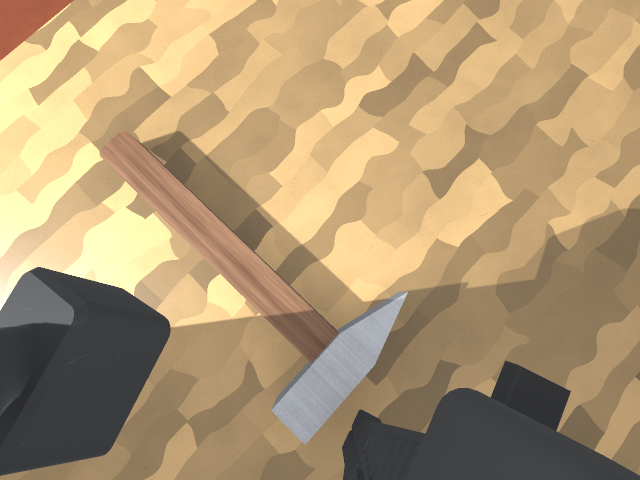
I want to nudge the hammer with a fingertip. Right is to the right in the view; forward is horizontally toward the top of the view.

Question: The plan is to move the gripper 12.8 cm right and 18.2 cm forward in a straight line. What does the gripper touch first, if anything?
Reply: Nothing
